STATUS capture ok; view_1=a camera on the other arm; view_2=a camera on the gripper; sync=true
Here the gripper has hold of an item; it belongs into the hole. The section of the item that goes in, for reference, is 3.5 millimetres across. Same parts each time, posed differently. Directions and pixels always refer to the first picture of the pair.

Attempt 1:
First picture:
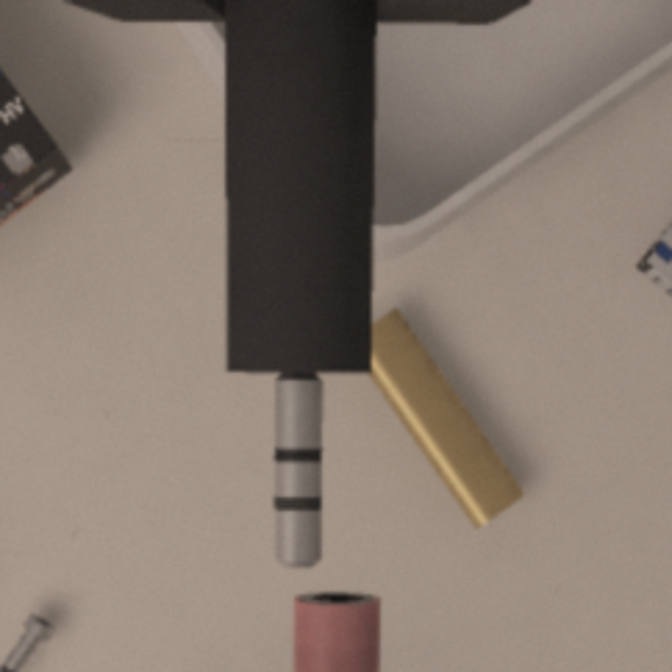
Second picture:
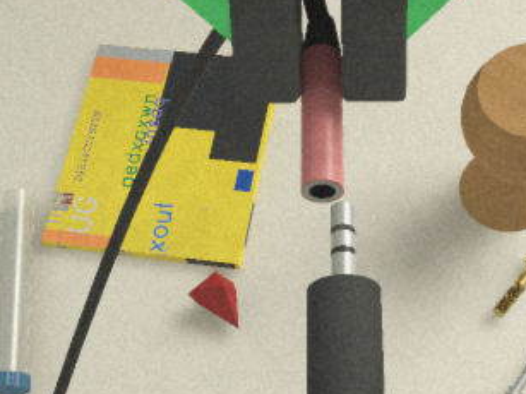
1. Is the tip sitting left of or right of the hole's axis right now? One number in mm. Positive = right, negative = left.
-3

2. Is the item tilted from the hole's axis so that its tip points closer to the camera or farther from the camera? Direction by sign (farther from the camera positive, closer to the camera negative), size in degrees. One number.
0

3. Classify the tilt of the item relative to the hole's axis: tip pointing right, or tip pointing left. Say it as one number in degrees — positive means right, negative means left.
0

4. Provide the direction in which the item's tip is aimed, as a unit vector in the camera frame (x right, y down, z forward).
[-0.01, 0.98, 0.20]

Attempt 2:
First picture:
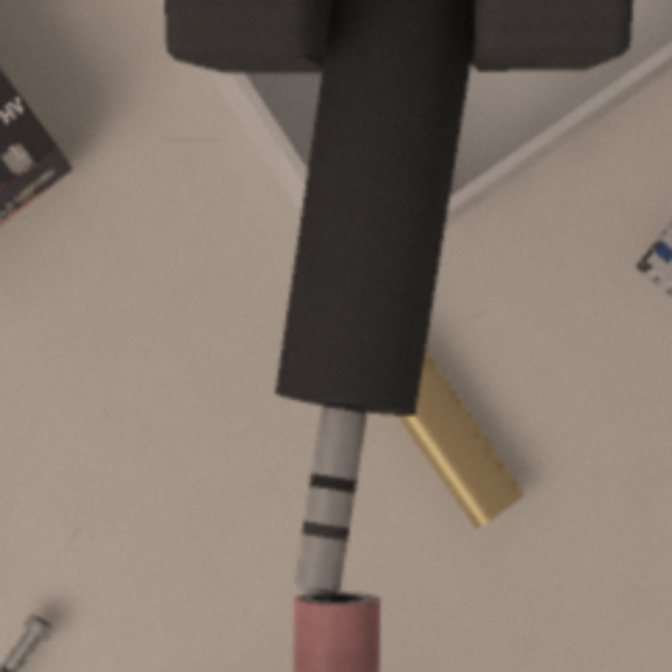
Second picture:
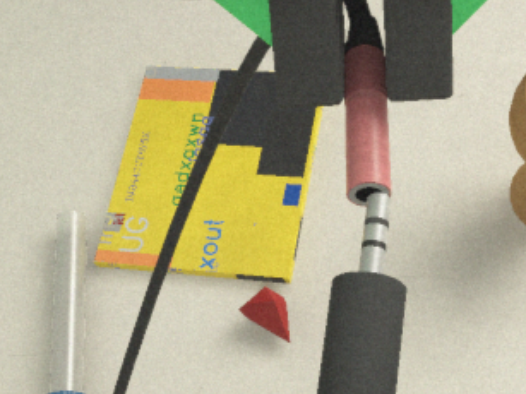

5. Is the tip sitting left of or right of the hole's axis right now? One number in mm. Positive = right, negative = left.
-2

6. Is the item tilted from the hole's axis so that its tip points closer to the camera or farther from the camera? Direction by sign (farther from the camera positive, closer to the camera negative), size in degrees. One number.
-5

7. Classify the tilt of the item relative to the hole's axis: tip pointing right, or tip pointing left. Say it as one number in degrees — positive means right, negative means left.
-8

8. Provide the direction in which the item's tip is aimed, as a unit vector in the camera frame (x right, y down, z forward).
[-0.15, 0.98, 0.11]

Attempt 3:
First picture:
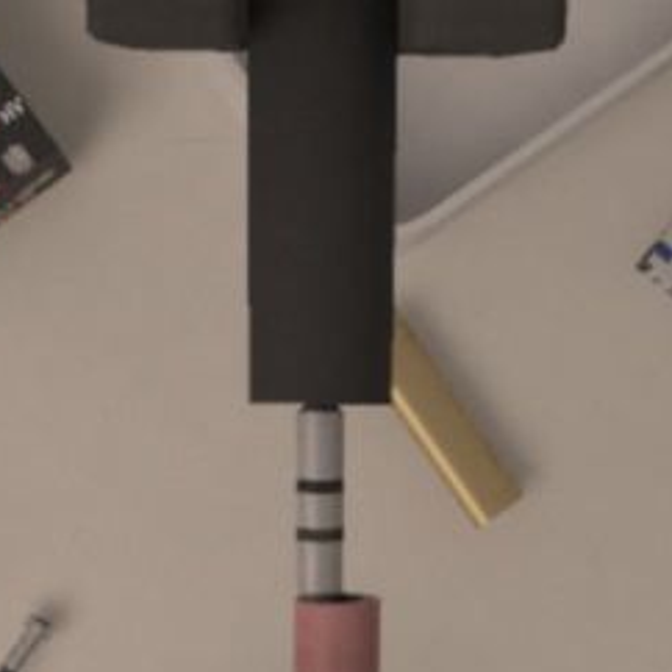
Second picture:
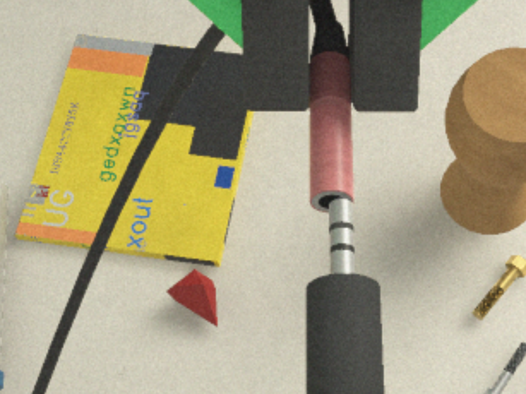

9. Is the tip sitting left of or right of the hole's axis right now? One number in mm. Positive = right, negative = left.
-1

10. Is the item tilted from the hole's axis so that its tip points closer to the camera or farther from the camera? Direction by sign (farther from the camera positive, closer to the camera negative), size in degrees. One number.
-1

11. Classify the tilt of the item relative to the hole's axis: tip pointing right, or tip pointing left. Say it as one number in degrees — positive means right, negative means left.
0

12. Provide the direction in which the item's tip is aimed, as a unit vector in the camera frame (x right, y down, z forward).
[-0.01, 0.98, 0.19]

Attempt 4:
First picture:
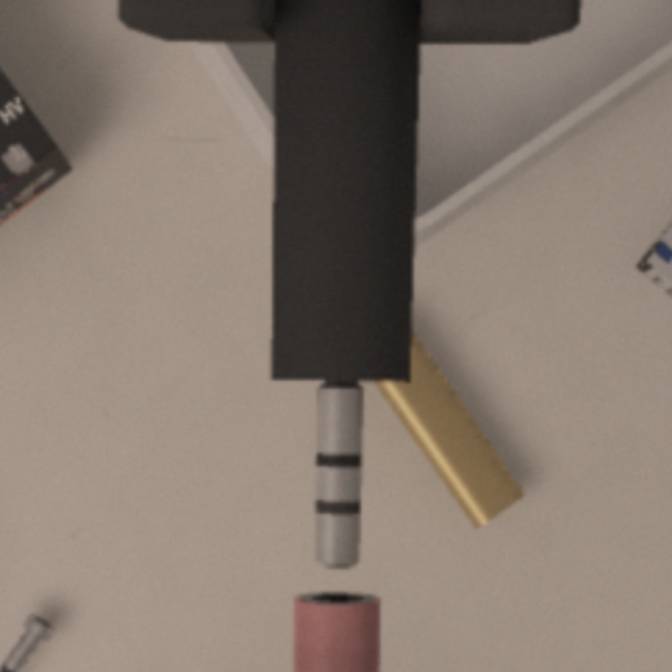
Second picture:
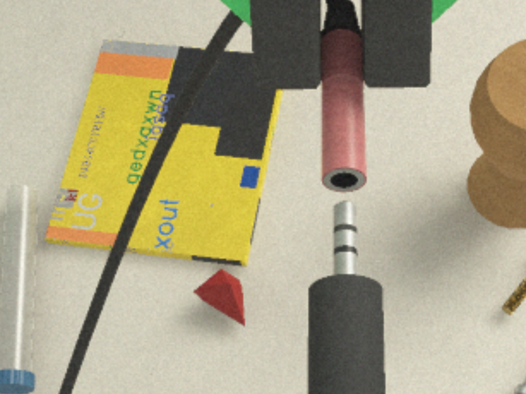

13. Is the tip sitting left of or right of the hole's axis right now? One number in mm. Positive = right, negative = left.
0

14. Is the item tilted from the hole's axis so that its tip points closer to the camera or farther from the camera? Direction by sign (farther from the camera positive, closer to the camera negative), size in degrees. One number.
0

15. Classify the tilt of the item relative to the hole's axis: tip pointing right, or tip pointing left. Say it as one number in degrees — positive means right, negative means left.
-1

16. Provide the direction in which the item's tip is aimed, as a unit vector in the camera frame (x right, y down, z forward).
[-0.02, 0.98, 0.20]

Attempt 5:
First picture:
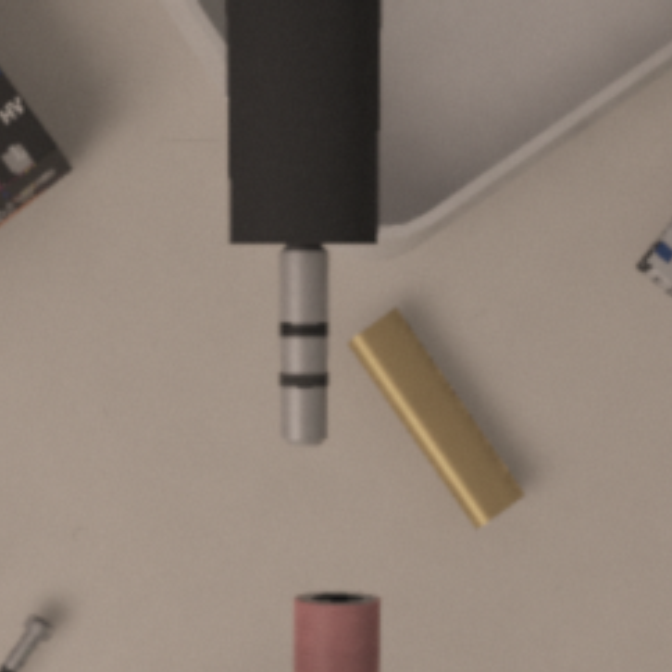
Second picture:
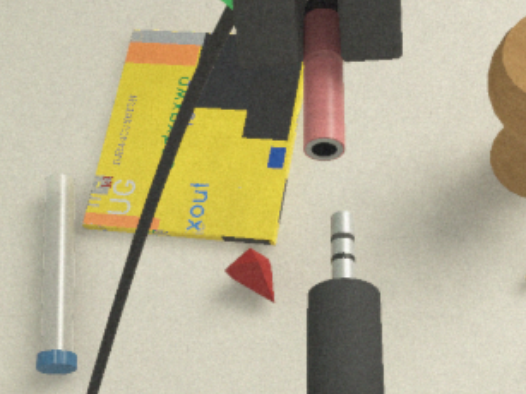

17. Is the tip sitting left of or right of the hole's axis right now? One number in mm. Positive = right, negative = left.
-3

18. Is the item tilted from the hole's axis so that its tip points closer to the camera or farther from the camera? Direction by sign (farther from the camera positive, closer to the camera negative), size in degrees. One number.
5

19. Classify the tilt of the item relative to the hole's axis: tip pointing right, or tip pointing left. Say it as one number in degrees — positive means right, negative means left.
0

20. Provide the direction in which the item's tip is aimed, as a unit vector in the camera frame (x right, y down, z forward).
[0.00, 0.96, 0.29]

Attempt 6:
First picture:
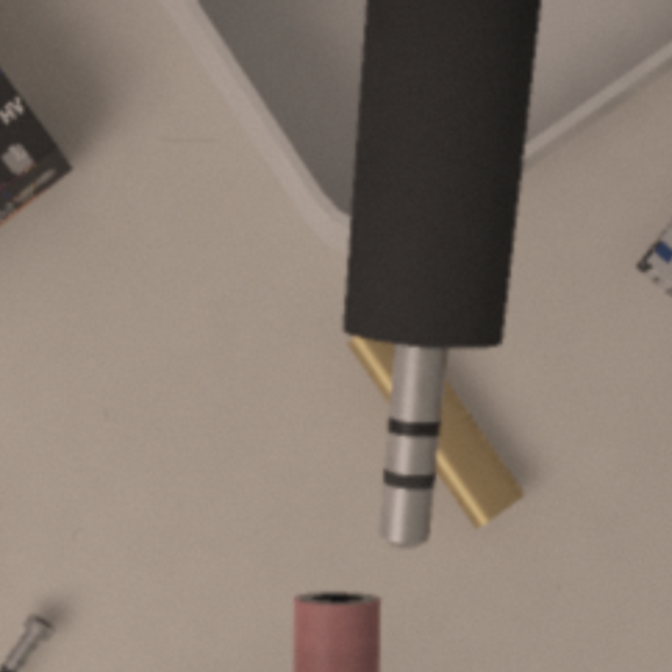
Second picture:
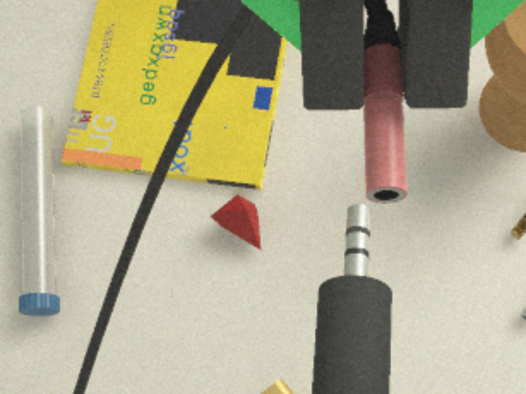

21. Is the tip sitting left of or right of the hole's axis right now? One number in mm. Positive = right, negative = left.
5

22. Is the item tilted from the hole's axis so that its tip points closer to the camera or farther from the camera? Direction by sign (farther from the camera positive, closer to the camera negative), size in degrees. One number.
9

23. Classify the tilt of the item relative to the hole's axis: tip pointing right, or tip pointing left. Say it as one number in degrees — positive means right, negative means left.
-4

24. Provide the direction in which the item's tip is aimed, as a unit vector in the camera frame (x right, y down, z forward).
[-0.07, 0.93, 0.35]
